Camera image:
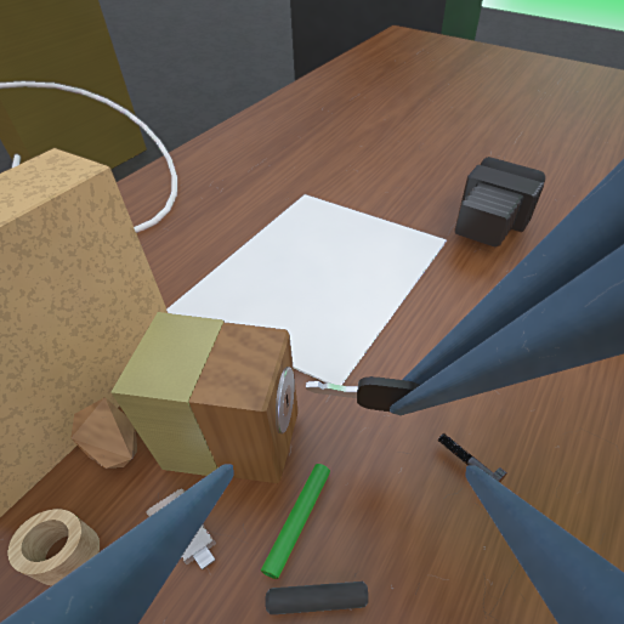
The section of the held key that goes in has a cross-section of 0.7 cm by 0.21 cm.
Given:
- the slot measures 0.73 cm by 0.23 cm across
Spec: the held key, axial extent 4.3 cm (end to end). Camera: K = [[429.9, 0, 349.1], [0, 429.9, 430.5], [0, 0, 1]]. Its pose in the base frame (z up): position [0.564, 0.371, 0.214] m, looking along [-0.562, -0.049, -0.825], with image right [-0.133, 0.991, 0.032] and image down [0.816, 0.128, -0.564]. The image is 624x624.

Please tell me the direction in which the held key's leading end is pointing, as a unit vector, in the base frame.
[0.00, -1.00, 0.00]

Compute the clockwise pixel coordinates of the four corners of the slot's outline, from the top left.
(287, 392), (288, 404), (287, 408), (285, 397)

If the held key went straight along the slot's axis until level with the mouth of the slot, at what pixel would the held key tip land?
(284, 383)

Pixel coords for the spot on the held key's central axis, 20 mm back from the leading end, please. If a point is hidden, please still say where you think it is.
(359, 392)

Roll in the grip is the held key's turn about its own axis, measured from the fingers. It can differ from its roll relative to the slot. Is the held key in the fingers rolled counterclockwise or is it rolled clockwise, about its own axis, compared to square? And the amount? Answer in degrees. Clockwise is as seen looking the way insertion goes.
Can't tell exactly from this view: somewhere between 11° clockwise and 19° counterclockwise. A closer look or another angle would help.

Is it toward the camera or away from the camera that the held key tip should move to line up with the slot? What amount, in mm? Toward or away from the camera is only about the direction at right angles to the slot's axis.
Unclear from this view: probably between 0.0 mm and 11.0 mm away. I'd look again from closer, or from another side.

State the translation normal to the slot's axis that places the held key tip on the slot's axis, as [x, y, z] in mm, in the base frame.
[-0.3, 0.0, -11.2]

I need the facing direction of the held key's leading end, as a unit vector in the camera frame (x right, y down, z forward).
[-0.99, -0.13, 0.05]

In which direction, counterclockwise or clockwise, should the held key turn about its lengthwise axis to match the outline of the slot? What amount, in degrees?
Unclear from this view: somewhere between 42° clockwise and 11° clockwise. A closer look or another angle would help.

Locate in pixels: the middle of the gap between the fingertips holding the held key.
(395, 402)

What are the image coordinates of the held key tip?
(306, 385)

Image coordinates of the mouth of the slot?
(287, 400)

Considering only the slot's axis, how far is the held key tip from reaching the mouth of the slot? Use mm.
8.4 mm
